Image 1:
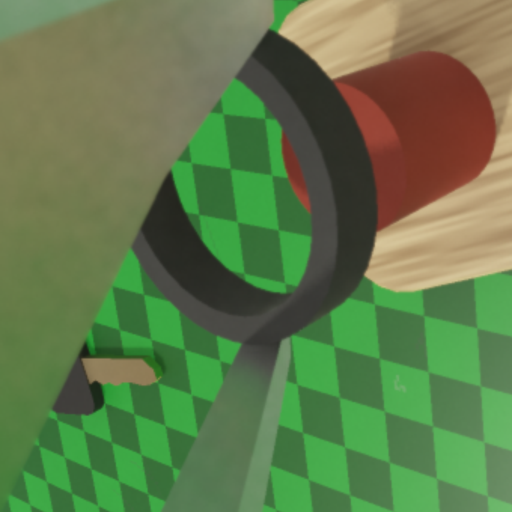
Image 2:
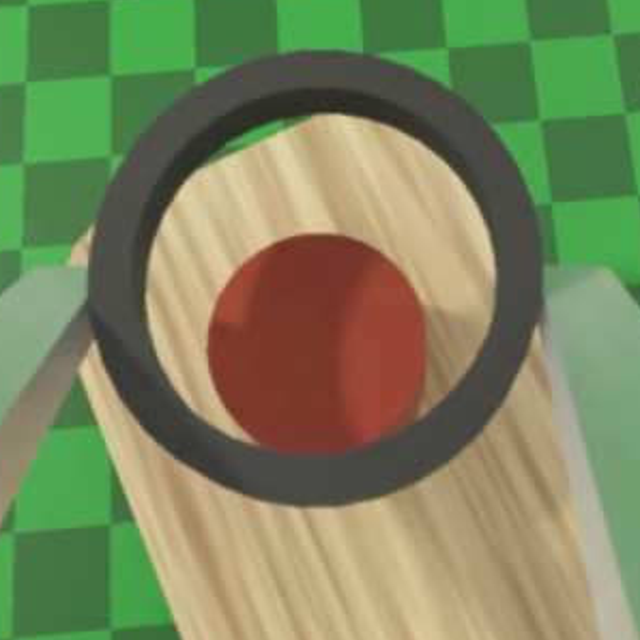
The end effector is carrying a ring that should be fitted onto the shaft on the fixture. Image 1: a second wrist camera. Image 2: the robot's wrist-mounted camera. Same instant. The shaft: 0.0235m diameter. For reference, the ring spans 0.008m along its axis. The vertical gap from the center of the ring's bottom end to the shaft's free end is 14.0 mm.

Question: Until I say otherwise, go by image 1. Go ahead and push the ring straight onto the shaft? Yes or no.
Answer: Yes. It's lined up and straight, so slide it straight on.
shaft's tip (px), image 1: (341, 160)
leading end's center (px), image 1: (255, 175)
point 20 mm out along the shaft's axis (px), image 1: (242, 202)
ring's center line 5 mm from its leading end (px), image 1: (228, 185)
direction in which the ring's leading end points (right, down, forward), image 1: [0.55, -0.26, 0.79]
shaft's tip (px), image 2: (316, 340)
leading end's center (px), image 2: (321, 279)
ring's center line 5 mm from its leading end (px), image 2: (317, 268)
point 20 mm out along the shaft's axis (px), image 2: (302, 302)
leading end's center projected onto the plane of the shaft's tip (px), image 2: (329, 308)
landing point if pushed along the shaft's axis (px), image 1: (322, 148)

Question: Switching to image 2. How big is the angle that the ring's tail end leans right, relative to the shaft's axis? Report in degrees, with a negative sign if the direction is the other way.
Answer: 0

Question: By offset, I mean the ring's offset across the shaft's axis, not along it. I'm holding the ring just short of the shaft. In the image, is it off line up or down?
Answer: up

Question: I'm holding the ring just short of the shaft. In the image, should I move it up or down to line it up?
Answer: down
